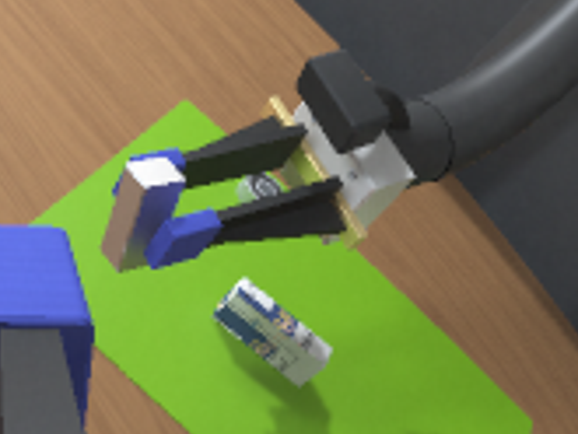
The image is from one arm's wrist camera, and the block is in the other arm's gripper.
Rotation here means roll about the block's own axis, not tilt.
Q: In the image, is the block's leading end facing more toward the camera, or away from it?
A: Toward
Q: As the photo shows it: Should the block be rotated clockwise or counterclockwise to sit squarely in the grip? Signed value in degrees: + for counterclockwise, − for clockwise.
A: -16.5
